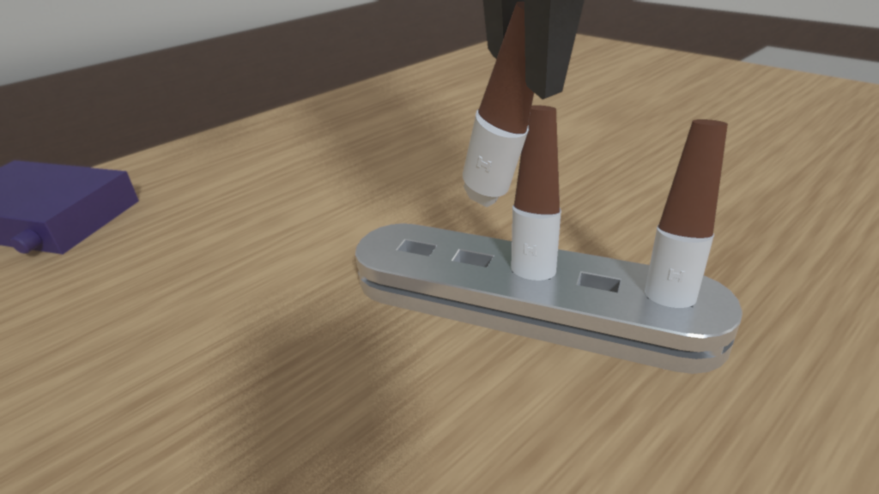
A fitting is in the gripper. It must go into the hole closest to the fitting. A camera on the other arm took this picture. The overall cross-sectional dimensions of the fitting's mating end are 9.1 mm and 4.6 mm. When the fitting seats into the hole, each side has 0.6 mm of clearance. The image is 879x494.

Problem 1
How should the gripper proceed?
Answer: Tilt the fitting's top 11° to the left and 19° away from the viewer, pivoting on its lower end. Turn it 8° anticlockwise, as seen from its top. Move the fitting 2.4 mm to the left and 3.5 mm away from the viewer. Then slide it straight in.
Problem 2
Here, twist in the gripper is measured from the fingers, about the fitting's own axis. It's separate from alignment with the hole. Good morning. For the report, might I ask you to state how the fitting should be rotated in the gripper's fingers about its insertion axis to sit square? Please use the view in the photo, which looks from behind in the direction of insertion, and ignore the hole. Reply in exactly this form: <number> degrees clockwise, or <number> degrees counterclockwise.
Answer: 32 degrees clockwise
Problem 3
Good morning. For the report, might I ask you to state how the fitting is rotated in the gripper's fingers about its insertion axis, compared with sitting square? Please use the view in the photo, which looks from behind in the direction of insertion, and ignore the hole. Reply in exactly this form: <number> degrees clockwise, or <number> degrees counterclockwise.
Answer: 32 degrees counterclockwise
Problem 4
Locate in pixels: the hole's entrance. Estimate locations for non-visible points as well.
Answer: [472, 257]
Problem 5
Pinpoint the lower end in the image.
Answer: [480, 199]
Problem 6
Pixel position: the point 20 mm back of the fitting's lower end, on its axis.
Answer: [495, 143]
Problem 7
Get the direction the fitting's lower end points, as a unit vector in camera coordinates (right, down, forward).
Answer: [-0.12, 0.59, 0.80]
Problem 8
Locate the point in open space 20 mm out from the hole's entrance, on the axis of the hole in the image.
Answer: [471, 197]
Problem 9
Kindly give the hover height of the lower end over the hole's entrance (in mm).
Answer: 21.1
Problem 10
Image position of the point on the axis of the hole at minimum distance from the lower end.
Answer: [471, 193]
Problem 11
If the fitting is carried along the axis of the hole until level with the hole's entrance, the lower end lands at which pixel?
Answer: [481, 264]
